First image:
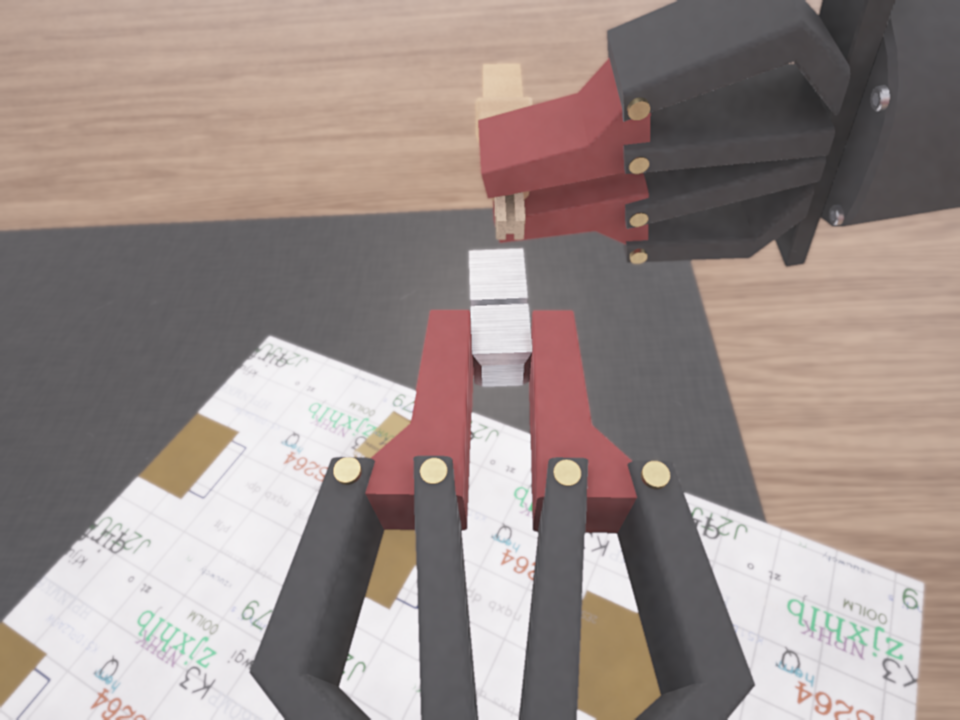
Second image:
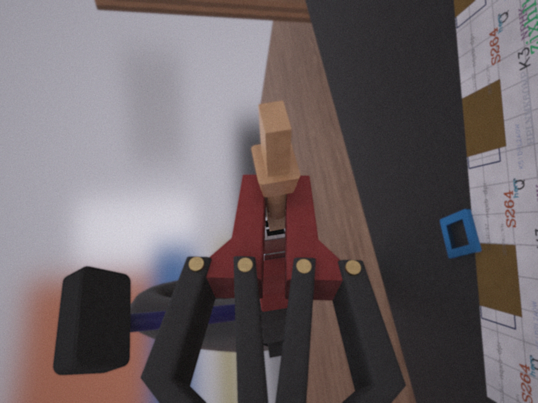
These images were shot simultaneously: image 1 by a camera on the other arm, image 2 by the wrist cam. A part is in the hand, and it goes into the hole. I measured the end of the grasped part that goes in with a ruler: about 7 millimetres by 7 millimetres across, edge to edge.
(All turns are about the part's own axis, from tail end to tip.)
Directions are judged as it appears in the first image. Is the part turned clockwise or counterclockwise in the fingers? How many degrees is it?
12° clockwise

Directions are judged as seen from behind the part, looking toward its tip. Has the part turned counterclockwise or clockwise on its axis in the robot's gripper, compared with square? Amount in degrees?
12° counterclockwise

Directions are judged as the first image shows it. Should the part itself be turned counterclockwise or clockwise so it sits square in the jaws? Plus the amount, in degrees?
12° counterclockwise

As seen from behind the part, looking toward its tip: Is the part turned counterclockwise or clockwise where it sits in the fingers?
Counterclockwise
